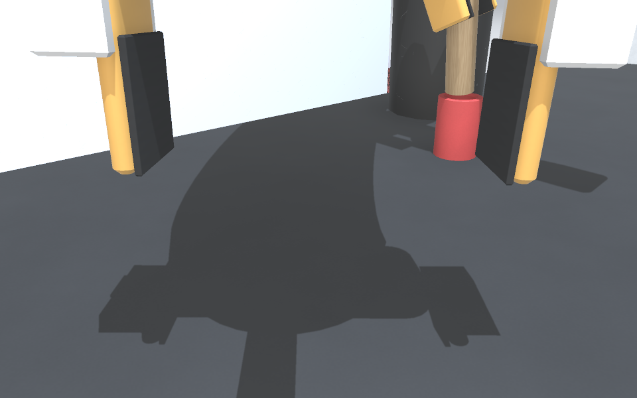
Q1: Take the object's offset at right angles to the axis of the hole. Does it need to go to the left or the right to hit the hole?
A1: right
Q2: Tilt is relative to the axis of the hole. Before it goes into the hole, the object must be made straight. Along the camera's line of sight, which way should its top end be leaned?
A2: Away from the camera
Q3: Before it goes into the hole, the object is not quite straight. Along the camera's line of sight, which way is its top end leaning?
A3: Toward the camera
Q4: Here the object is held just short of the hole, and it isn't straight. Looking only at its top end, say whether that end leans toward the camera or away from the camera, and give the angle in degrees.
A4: Toward the camera, 8°
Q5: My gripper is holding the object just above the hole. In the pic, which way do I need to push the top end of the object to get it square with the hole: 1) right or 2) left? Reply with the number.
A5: 1
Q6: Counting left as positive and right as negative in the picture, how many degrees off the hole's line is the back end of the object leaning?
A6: 4°
